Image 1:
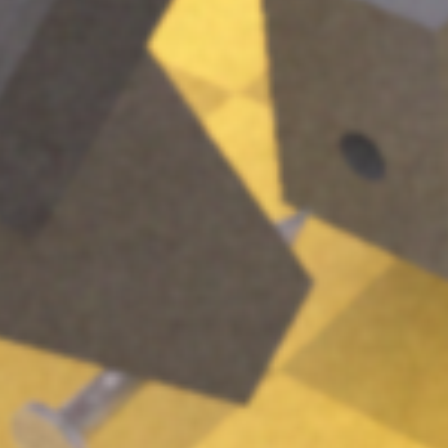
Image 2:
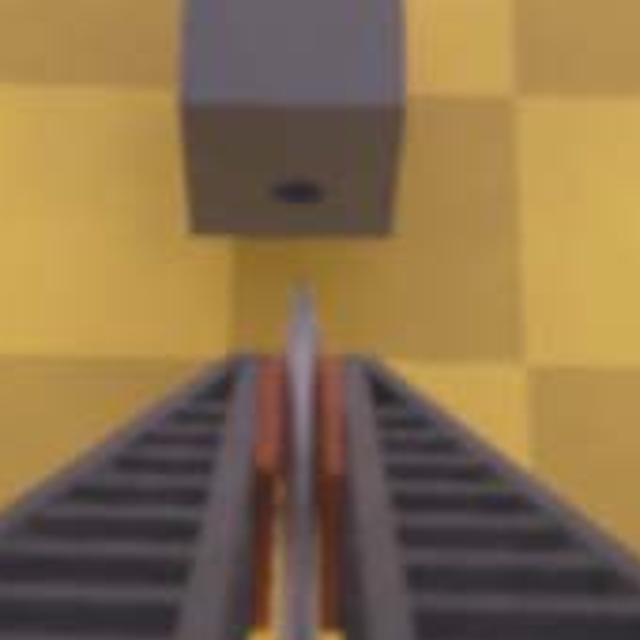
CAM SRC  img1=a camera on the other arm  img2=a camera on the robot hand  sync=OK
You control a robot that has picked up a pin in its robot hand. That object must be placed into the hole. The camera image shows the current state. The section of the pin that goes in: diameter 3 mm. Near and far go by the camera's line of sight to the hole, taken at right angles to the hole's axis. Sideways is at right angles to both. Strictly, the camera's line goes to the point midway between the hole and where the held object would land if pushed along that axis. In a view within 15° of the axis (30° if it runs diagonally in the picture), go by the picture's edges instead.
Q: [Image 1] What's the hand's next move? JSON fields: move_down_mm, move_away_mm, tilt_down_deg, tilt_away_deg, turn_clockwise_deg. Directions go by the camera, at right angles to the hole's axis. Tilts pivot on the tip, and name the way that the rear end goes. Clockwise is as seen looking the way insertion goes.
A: {"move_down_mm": -0.4, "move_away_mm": 0.3, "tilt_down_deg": 0, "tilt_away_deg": 0, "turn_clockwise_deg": 0}
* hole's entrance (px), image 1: [362, 156]
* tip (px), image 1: [308, 211]
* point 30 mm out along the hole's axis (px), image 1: [108, 386]
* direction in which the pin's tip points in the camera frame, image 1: [0.59, -0.52, 0.62]
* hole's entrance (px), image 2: [298, 192]
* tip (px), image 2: [302, 279]
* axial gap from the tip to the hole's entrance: 7.4 mm
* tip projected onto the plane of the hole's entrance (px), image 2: [303, 192]
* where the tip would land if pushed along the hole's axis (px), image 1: [367, 158]
